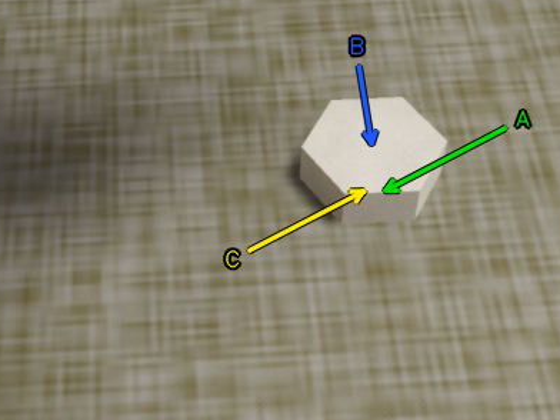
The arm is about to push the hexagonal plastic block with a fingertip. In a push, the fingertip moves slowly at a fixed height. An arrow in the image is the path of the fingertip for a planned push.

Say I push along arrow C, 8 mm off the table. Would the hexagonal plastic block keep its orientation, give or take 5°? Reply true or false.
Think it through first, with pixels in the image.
The push goes from (249, 250) to (363, 191).
In the image, it goes mostly right.
The center of mass is at (372, 159).
The push's line passes below the center of mass.
Pushing right, below the center of mass, turns it counterclockwise.
Answer: false
